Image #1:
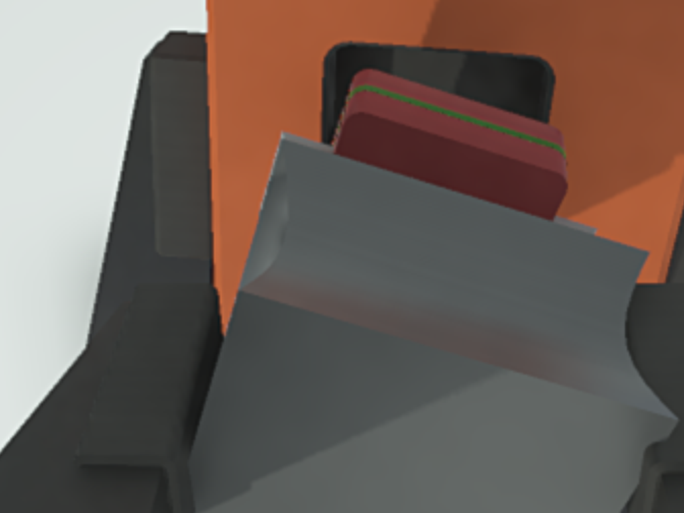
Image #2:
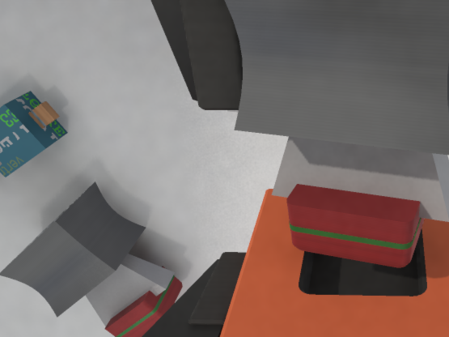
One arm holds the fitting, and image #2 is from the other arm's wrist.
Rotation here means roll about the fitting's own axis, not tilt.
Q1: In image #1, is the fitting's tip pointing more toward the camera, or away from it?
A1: Away
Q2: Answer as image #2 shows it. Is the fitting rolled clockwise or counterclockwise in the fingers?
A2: Clockwise
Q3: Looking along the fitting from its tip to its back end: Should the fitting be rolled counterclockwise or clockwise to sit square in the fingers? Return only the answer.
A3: Clockwise
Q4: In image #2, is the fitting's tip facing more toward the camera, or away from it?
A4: Away
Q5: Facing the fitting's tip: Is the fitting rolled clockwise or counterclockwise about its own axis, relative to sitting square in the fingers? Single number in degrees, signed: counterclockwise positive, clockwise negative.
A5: +18.3
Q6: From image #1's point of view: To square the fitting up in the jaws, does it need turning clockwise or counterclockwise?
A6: Counterclockwise
